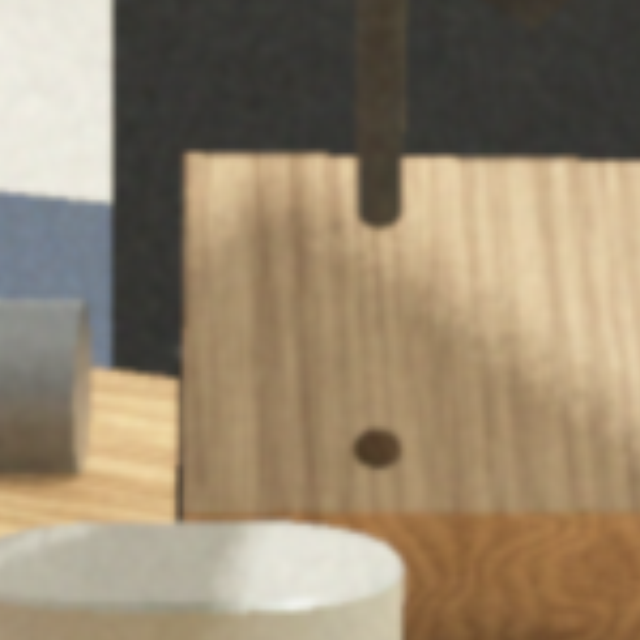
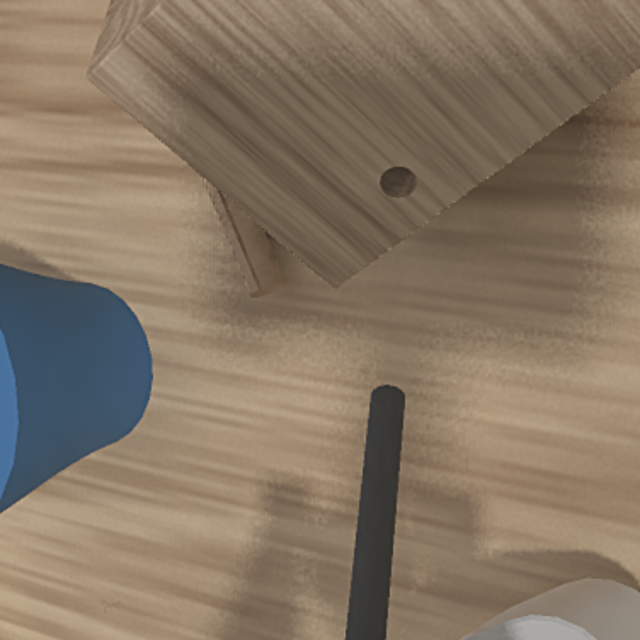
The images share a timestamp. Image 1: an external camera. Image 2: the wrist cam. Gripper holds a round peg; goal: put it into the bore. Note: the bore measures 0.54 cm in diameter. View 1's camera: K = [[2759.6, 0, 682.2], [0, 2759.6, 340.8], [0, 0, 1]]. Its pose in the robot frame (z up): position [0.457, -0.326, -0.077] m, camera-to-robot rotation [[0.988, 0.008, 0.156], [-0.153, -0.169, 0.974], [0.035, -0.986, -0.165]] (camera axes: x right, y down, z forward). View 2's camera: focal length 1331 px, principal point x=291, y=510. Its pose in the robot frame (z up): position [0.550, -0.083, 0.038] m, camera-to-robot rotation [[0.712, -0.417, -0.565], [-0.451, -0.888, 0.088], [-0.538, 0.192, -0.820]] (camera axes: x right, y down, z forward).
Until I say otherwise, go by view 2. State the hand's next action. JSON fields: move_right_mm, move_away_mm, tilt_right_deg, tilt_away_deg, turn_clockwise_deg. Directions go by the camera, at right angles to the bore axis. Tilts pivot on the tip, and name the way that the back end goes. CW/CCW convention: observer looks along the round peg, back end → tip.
{"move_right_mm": 0.5, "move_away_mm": -2.6, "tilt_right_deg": 2, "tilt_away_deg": -1, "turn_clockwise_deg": 0}

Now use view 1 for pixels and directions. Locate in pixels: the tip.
x=379, y=211

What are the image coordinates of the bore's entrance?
x=377, y=448

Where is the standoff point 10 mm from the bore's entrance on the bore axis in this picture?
x=382, y=395

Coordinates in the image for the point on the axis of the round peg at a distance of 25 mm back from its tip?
x=381, y=31

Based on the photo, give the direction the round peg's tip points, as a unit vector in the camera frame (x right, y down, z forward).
[-0.09, 0.61, 0.79]

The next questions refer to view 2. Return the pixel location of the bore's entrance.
x=398, y=182

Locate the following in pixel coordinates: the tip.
x=387, y=397

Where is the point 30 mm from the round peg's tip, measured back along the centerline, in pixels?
x=370, y=587

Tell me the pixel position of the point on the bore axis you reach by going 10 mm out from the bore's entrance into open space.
x=397, y=224

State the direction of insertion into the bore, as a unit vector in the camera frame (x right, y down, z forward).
[0.07, -0.75, 0.66]

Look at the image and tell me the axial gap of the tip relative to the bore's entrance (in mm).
42.5 mm

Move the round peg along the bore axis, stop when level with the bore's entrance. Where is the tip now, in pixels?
x=394, y=197

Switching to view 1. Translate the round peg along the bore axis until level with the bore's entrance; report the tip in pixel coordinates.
x=358, y=460

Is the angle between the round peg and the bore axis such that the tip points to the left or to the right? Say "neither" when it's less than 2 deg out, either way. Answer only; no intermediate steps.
right

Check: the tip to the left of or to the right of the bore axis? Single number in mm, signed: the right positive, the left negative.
-2.0
